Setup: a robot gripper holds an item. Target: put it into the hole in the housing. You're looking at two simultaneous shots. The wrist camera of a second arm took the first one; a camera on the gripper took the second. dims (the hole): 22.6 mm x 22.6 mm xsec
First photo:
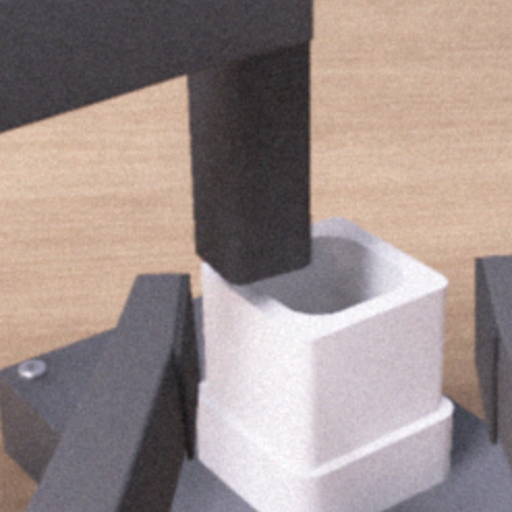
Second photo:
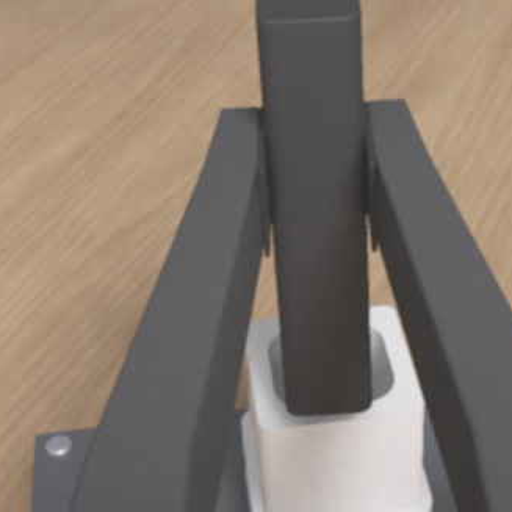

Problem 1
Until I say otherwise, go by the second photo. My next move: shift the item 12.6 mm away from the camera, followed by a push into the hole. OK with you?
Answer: No. Turn the item 7 degrees counterclockwise, as seen from its upper end. Then make that move, and guide it straight in.

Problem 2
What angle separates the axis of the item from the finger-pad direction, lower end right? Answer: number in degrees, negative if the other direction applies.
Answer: 0
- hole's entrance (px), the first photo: (323, 274)
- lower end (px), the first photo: (252, 257)
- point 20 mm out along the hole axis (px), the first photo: (323, 164)
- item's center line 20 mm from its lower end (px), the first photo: (249, 142)
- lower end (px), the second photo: (328, 386)
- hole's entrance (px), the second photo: (330, 364)
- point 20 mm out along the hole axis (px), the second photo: (327, 280)
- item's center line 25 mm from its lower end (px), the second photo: (322, 273)
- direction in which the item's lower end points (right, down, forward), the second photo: [0.04, 0.86, 0.52]
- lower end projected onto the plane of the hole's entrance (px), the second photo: (328, 412)
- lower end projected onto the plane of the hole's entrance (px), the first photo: (253, 291)
